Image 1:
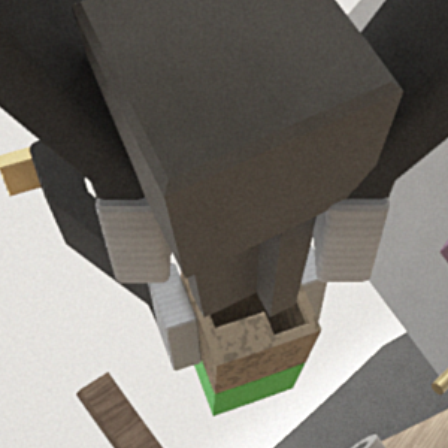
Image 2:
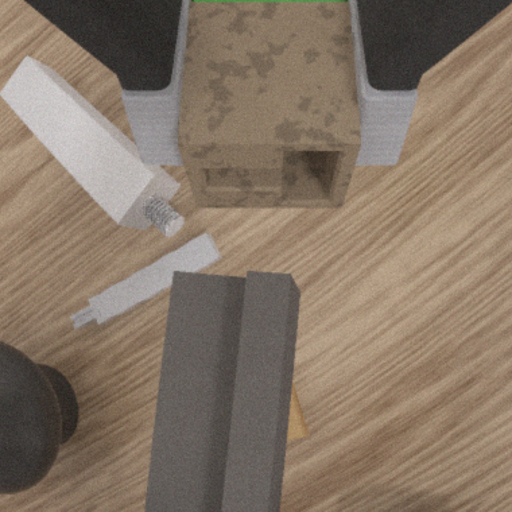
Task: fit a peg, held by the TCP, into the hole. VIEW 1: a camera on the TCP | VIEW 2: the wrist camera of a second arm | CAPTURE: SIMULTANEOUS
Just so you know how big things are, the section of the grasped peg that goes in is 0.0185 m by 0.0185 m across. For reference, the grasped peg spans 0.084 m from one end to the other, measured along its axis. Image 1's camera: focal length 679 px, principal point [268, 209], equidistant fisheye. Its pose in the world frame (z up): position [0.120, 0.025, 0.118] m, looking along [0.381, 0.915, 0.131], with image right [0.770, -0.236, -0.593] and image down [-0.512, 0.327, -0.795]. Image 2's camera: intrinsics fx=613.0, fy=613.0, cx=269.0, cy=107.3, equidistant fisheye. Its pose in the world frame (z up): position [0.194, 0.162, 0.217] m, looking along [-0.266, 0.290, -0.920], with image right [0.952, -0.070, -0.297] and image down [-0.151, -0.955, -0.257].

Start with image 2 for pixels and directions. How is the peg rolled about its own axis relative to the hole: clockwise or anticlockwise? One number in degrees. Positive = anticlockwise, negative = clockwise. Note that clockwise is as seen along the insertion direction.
7

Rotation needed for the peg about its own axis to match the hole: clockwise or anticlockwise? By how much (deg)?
7° clockwise

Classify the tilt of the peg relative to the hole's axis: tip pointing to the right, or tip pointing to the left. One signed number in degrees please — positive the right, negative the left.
5

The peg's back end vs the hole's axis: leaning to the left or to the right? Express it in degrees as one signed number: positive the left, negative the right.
5

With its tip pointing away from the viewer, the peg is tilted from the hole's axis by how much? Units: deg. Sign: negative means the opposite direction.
-5

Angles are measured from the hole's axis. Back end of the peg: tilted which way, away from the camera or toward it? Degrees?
Away from the camera, 5°

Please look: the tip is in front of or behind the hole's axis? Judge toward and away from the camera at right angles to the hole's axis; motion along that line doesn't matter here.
behind

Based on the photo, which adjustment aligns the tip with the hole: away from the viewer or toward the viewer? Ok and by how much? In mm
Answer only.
2.4 mm toward

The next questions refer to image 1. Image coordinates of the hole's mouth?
[250, 298]

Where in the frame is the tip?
[236, 286]

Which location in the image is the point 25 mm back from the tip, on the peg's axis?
[235, 244]

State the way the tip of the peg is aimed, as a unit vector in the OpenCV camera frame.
[-0.03, 0.40, 0.91]

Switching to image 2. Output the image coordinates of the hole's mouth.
[269, 180]

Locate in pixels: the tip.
[236, 279]

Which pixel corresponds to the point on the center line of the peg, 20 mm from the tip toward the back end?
[222, 407]

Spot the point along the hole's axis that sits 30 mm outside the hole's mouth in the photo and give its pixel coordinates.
[269, 369]

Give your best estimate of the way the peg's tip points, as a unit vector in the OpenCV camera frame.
[0.10, -0.90, 0.42]

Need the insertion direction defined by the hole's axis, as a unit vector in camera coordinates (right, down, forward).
[0.00, -0.87, 0.49]

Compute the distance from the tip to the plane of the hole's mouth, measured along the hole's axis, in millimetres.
15.8

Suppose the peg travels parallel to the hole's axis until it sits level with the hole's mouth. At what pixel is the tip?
[238, 185]

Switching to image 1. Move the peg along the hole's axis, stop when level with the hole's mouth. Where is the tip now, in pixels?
[233, 313]
